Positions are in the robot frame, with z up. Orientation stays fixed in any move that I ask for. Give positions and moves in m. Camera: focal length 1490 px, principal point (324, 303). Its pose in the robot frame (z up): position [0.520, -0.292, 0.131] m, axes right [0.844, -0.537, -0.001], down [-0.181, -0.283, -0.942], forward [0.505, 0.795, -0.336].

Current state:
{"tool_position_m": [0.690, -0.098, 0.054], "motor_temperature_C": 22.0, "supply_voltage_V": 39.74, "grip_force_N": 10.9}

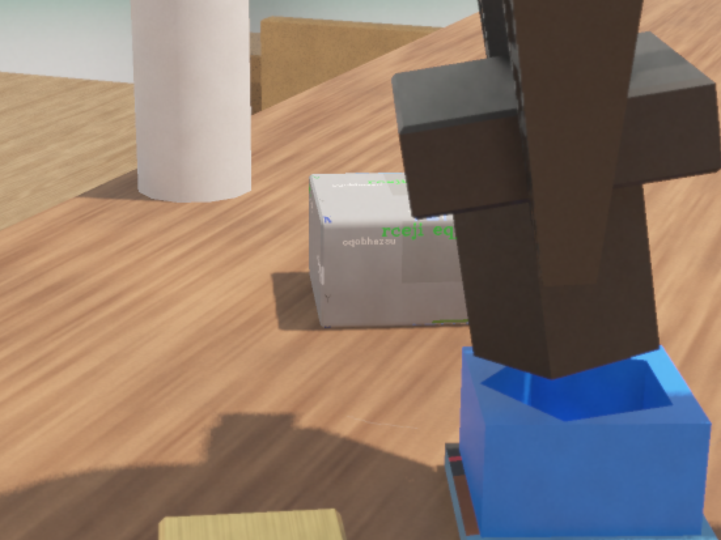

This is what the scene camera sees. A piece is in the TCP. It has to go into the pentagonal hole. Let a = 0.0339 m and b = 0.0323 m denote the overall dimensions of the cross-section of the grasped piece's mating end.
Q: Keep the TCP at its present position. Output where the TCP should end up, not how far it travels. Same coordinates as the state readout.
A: [0.690, -0.098, 0.054]
